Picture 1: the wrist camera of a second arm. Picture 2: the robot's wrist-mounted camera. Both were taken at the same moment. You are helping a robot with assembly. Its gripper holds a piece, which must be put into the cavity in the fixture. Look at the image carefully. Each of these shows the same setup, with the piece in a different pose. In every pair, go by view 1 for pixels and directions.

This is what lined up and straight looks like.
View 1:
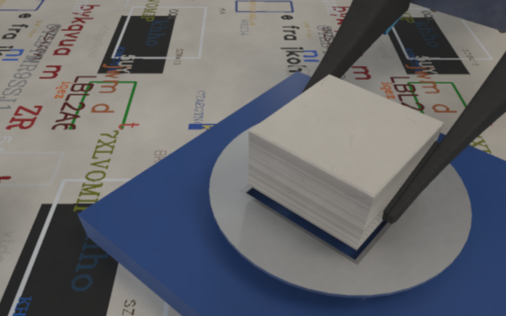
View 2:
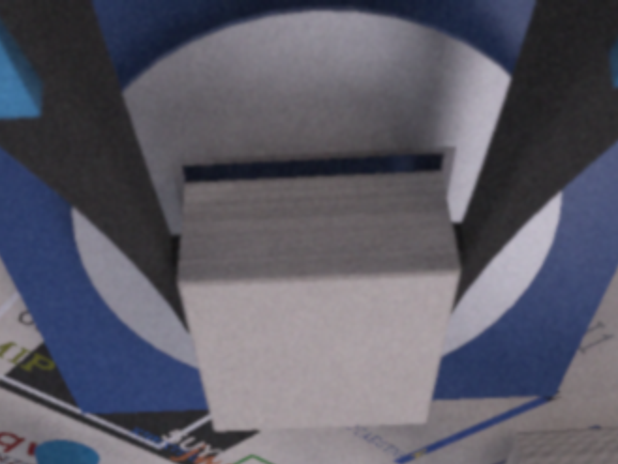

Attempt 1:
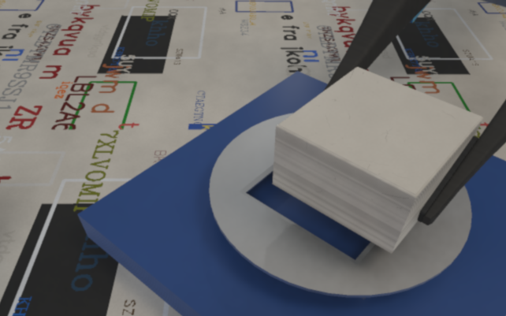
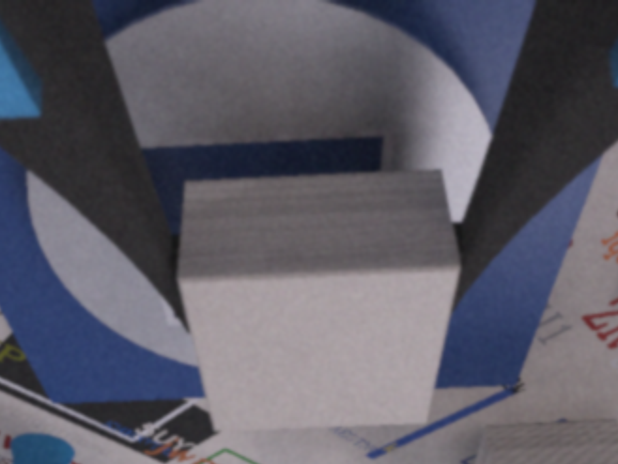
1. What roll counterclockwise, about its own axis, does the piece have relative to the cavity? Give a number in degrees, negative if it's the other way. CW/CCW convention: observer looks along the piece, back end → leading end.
0
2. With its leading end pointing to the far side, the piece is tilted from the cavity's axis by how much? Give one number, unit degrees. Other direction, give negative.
0
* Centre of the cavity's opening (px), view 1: (334, 187)
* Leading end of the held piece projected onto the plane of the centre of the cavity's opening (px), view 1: (359, 198)

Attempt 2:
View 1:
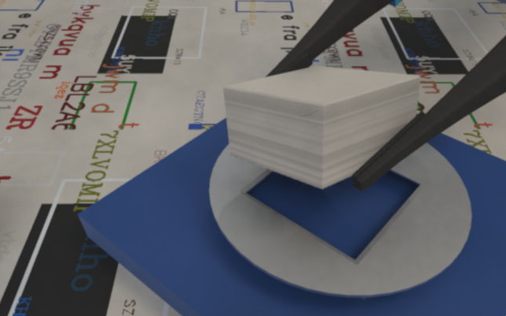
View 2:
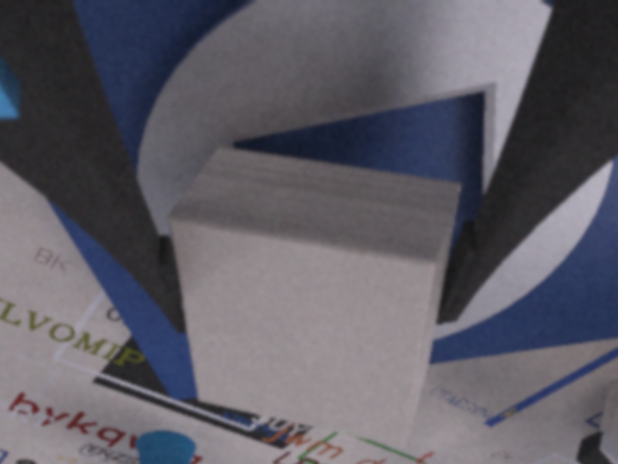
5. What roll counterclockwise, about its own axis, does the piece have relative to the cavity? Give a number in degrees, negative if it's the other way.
-10
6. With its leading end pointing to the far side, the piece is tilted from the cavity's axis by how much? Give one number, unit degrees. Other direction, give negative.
-19
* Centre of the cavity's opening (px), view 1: (334, 187)
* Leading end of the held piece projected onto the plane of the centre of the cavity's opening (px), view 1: (314, 177)

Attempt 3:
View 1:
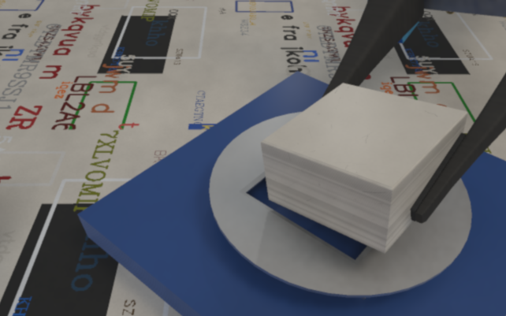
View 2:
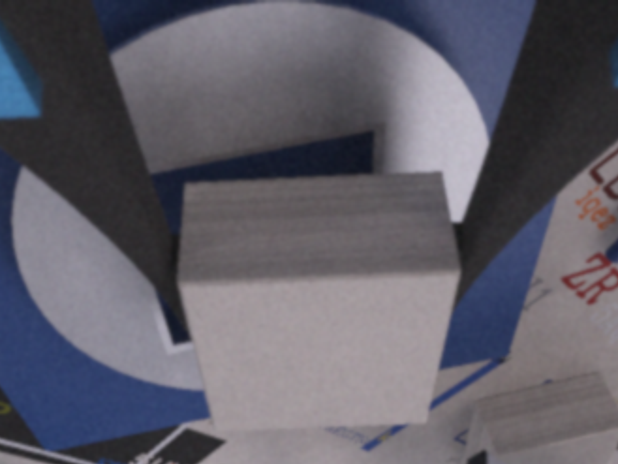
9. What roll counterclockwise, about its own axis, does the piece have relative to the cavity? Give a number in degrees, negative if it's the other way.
-2
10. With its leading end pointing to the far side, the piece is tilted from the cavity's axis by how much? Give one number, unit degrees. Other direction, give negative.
-4
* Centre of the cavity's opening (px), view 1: (334, 187)
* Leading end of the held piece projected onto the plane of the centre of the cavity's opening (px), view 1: (356, 200)

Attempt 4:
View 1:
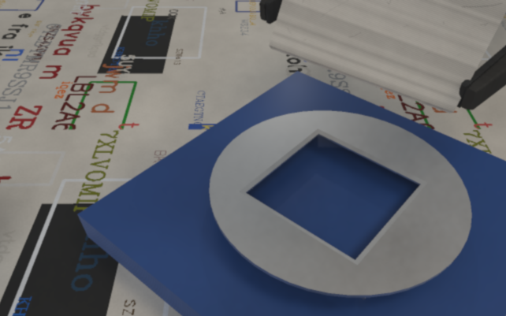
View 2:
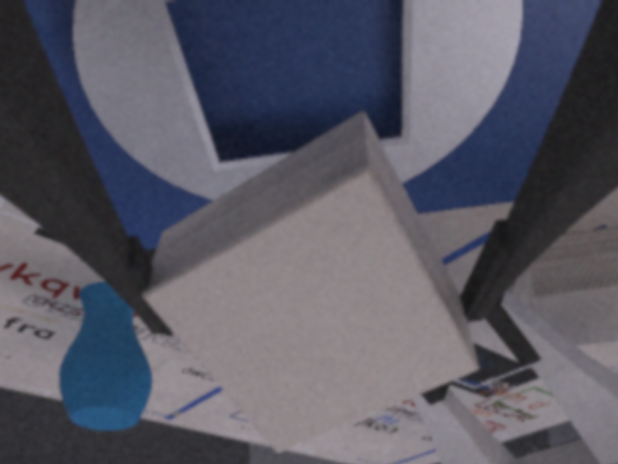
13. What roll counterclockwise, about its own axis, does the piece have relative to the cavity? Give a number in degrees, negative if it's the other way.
23
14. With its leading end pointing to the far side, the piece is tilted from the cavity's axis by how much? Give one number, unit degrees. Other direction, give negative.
-26
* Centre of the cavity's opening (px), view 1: (334, 187)
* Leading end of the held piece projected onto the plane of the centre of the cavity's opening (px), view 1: (333, 192)
